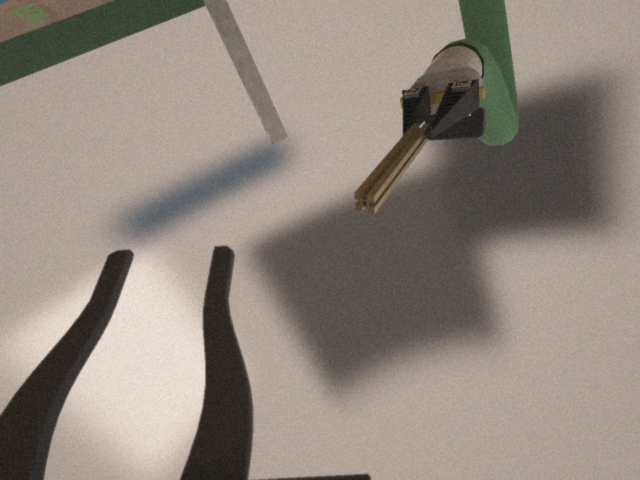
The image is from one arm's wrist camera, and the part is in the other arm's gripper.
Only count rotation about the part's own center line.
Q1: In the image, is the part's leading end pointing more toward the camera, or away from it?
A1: Toward
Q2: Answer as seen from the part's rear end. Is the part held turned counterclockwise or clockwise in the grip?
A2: Counterclockwise
